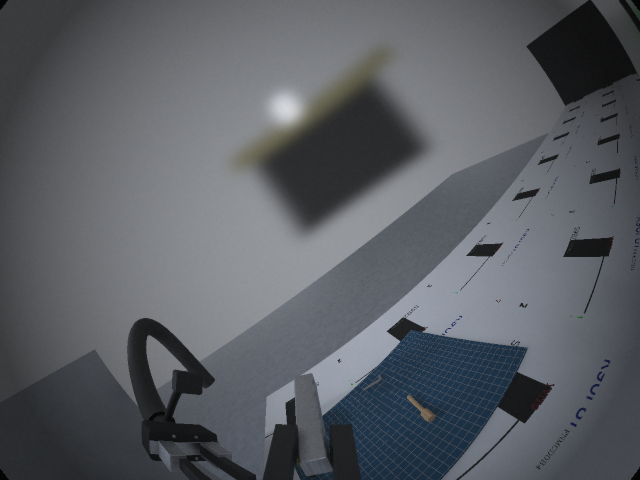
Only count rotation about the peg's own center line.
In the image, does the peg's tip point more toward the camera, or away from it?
away
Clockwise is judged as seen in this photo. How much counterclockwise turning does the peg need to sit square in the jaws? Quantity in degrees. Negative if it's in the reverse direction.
-13.2
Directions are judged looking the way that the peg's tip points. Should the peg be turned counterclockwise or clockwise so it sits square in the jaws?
clockwise
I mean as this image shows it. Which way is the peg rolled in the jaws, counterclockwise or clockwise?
counterclockwise
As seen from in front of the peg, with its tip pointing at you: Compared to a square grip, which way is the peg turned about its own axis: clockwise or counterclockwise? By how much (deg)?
13.2 deg clockwise
